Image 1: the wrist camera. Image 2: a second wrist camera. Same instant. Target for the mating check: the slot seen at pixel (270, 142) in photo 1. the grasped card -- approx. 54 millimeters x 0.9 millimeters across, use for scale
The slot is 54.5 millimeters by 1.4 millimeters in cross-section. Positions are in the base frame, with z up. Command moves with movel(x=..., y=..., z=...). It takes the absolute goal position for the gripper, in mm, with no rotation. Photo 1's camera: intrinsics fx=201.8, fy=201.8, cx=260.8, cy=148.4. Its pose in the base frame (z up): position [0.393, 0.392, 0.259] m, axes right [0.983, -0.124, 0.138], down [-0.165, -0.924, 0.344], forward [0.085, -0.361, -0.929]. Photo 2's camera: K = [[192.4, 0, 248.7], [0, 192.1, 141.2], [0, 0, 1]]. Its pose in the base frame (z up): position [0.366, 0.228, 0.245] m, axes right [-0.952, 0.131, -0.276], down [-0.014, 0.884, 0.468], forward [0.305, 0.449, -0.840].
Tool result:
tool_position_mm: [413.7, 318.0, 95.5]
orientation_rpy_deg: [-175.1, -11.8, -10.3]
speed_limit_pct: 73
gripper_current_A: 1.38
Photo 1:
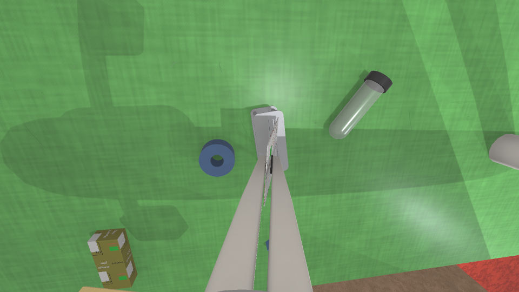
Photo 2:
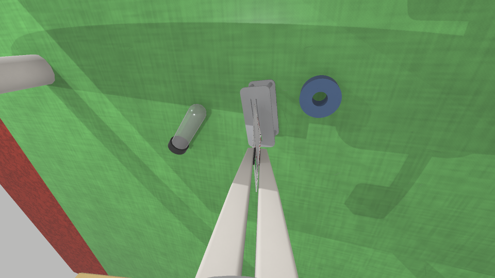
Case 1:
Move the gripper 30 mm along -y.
movel(x=413.7, y=288.0, z=95.5)
